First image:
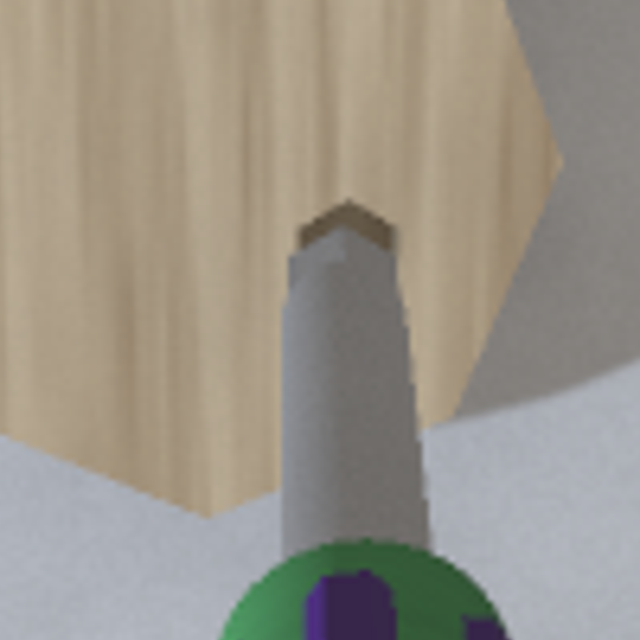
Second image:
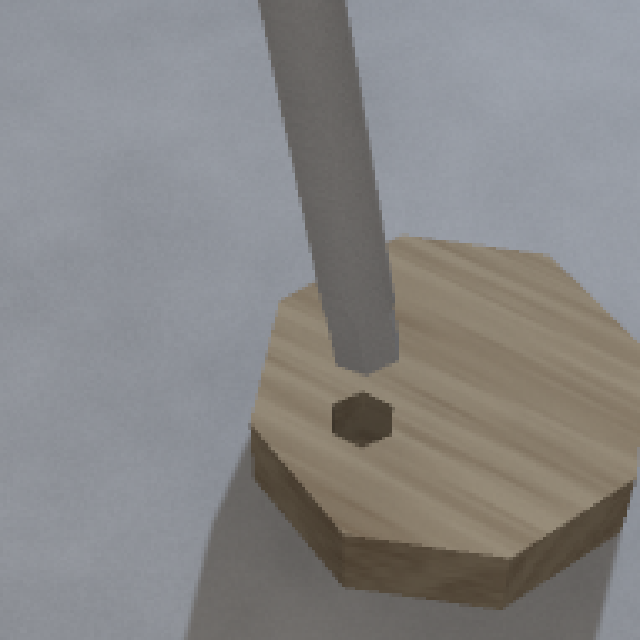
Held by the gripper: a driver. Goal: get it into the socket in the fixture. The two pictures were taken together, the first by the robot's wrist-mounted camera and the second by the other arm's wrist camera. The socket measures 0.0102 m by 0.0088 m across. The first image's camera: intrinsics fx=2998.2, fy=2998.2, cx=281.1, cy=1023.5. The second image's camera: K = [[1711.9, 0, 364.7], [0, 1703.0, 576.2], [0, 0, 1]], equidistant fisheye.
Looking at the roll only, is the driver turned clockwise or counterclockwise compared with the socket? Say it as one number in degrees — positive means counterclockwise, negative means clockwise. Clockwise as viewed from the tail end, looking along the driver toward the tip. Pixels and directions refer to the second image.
0

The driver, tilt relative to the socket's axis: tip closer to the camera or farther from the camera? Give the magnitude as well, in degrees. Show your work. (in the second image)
Tip at (367, 352)
50 mm back along its center line: (315, 68)
If it were straight, that would be at (375, 93)
The difference has a component of 27.2 px farther from the camera
At about 5.79 px/mm, that's 27.2 / 5.79 = 4.7 mm
Its tail end leans asin(4.7 / 50) = 5° that way, so its tip points closer to the camera
Answer: closer, 5°

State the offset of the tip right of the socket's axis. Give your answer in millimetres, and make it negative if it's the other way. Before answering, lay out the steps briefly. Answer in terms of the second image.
Tip at (367, 352), socket at (362, 419)
Gap along the axis ≈ 14.9 mm
Pushed straight in, it lands at (365, 414)
Its miss has a component of 3.5 px right
Scale that way ≈ 6.88 px/mm
Offset = 3.5 / 6.88 = 0.5 mm
Answer: 0.5

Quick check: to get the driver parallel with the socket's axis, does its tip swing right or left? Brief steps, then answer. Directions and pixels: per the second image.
Tip at (367, 352)
50 mm back along its center line: (315, 68)
If it were straight, that would be at (375, 93)
The difference has a component of 61.7 px left
At about 8.59 px/mm, that's 61.7 / 8.59 = 7.2 mm
Its tail end leans asin(7.2 / 50) = 8° that way, so its tip points right
Answer: left

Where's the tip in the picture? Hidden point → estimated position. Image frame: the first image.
(341, 283)

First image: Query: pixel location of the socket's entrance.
(348, 259)

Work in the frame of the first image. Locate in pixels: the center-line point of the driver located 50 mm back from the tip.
(354, 514)

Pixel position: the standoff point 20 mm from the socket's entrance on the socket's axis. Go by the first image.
(356, 292)

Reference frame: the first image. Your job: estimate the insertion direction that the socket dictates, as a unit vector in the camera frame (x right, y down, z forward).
[-0.01, -0.37, 0.93]

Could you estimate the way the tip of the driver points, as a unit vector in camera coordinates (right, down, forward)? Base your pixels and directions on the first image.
[0.00, -0.52, 0.85]

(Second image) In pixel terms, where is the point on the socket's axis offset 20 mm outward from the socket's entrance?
(364, 335)

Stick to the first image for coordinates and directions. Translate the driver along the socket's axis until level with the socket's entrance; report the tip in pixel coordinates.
(337, 259)
